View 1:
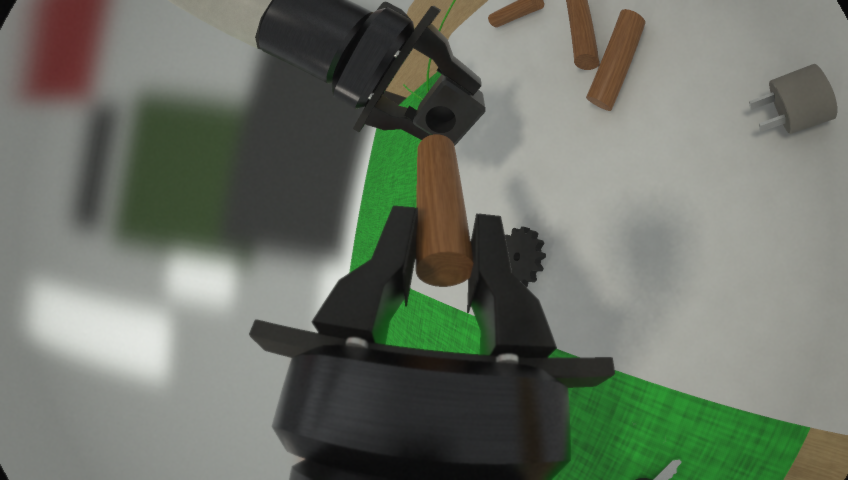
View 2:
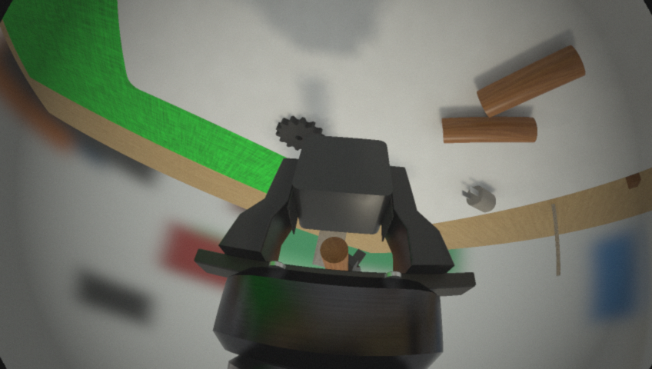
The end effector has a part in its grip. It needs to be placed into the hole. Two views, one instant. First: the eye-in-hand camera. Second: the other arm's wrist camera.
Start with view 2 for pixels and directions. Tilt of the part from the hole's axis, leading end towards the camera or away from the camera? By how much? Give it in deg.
6.1° towards

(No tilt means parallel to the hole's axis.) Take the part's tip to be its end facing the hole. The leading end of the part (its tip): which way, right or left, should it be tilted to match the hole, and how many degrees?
Right, 3.9°
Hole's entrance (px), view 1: [440, 119]
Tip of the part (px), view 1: [436, 150]
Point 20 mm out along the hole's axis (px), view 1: [438, 133]
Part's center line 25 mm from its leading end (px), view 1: [438, 178]
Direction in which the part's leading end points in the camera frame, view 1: [-0.01, -0.75, 0.66]
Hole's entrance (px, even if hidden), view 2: [331, 209]
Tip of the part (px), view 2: [334, 249]
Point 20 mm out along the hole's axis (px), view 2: [330, 229]
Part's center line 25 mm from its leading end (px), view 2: [335, 260]
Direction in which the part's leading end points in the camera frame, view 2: [-0.07, -0.56, -0.82]
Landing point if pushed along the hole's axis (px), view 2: [336, 210]
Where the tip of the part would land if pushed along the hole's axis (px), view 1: [442, 116]
